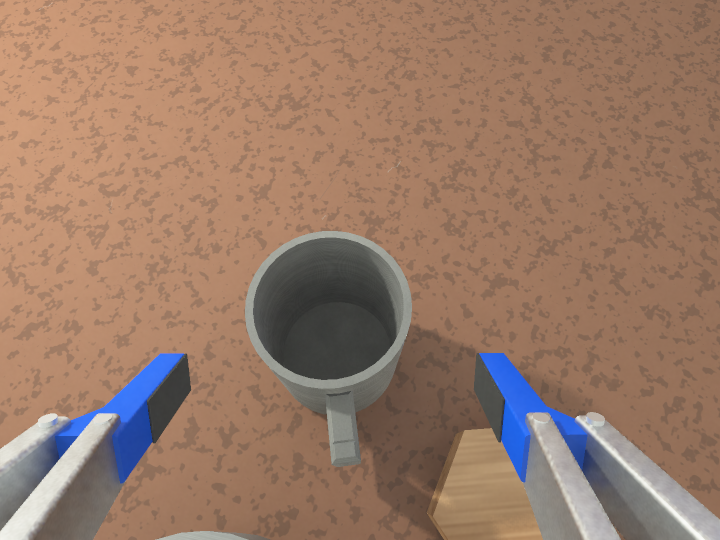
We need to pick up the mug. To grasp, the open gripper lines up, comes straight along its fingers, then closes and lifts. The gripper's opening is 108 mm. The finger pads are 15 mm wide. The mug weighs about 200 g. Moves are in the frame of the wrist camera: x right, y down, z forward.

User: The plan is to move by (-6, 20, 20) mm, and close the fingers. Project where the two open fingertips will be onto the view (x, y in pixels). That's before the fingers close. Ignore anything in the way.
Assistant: (193, 410) and (449, 409)

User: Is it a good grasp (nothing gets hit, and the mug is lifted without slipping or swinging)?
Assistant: Yes

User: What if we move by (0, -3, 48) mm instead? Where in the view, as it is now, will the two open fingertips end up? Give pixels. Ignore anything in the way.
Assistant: (226, 343) and (449, 342)

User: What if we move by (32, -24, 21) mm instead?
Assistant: (284, 305) and (539, 304)
